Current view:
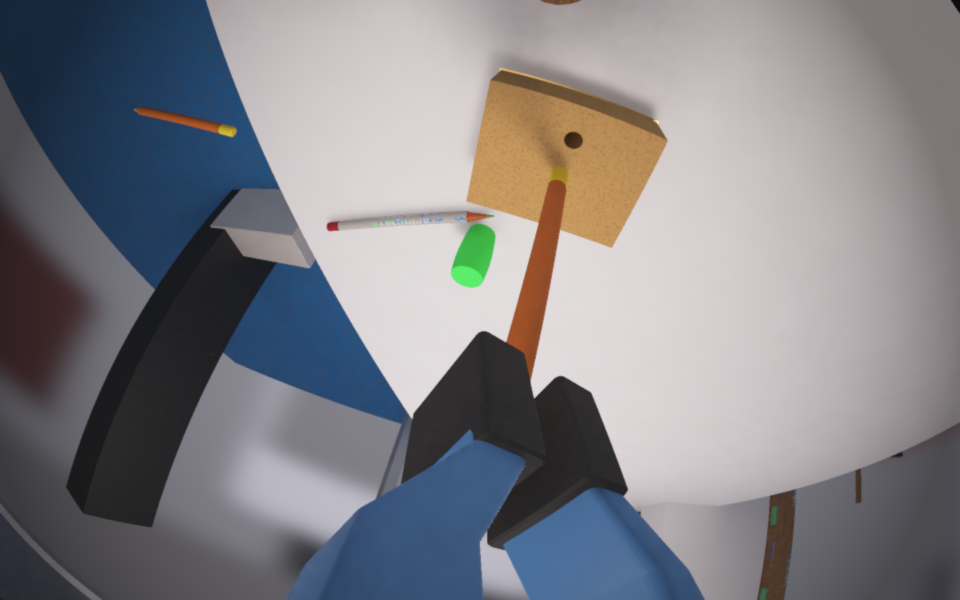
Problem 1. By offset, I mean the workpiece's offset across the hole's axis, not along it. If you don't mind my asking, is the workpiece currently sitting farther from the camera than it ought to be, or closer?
farther
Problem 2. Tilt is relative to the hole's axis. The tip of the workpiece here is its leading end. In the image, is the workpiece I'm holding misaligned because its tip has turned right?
Yes
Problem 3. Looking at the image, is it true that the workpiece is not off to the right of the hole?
Yes
